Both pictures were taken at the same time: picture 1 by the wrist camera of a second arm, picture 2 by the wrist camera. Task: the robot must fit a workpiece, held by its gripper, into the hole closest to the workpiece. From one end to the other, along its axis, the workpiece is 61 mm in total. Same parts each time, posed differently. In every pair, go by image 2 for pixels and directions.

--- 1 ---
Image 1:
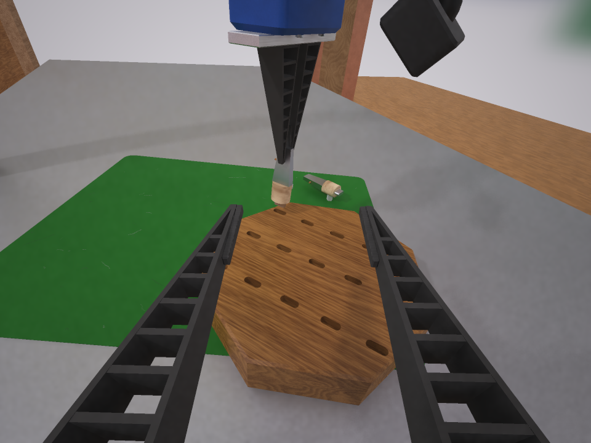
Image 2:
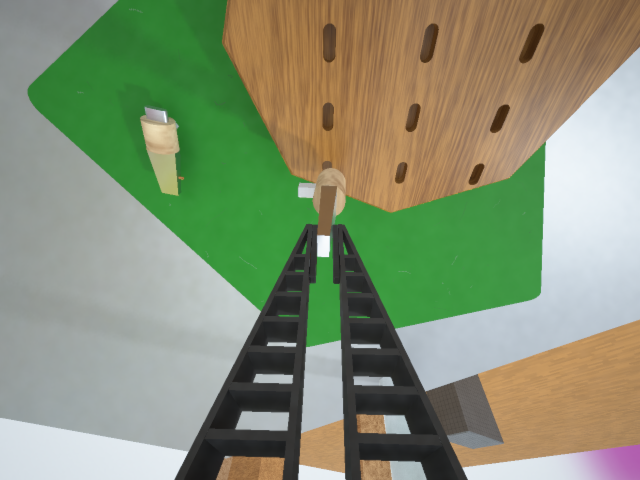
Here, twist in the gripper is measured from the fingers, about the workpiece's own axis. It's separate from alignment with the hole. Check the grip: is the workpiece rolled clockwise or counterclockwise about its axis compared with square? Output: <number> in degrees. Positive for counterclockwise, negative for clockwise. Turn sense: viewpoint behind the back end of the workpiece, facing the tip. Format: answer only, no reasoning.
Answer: 0
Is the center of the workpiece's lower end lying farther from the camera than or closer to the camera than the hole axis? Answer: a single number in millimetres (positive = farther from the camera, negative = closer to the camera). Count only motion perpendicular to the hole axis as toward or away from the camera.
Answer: -1.2
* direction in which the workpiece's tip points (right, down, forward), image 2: [0.09, -0.65, 0.76]

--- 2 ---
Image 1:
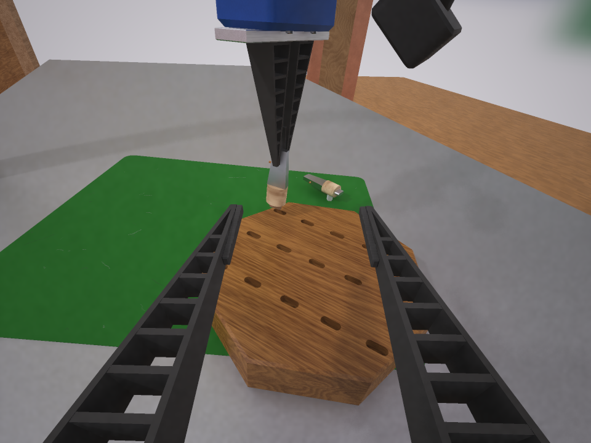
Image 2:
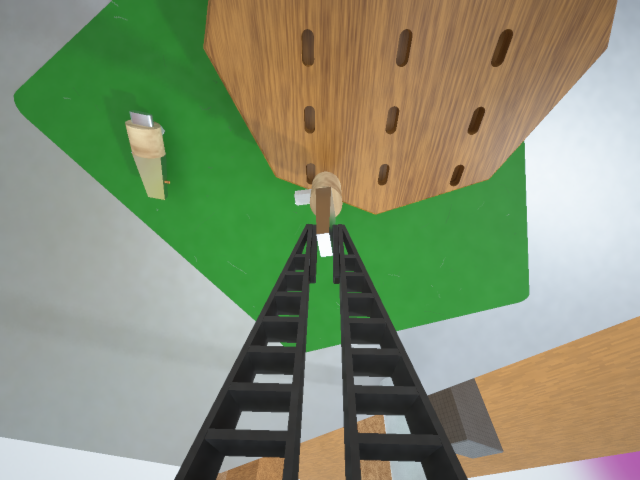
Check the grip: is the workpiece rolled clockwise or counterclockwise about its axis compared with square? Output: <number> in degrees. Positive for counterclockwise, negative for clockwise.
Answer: 9
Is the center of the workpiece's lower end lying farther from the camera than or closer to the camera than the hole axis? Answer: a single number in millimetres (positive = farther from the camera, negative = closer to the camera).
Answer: -0.9
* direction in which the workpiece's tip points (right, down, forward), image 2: [0.03, -0.60, 0.80]
